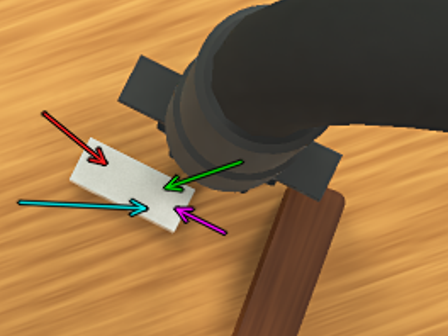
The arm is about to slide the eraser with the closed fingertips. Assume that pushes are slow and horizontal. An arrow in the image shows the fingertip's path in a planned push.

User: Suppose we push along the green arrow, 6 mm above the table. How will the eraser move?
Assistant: It slides, and turns clockwise by about 30° (seen from above).
